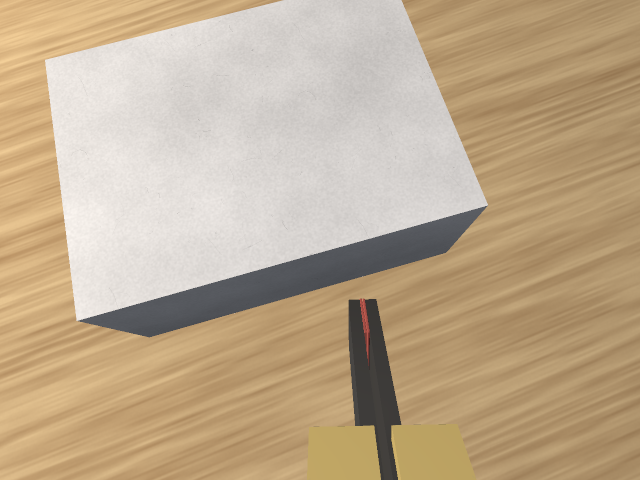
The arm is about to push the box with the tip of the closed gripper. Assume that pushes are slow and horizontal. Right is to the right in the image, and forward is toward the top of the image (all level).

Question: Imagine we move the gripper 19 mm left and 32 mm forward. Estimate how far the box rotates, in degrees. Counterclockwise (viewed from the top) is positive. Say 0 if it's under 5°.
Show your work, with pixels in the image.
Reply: The push goes from (362, 322) to (305, 232).
In the image, it goes mostly up.
The center of mass is at (263, 165). Projected to the push's height, it's at (269, 181).
The push's line passes through the center of mass.
Pushing up, through the center of mass, slides it with almost no turn.
Answer: 0
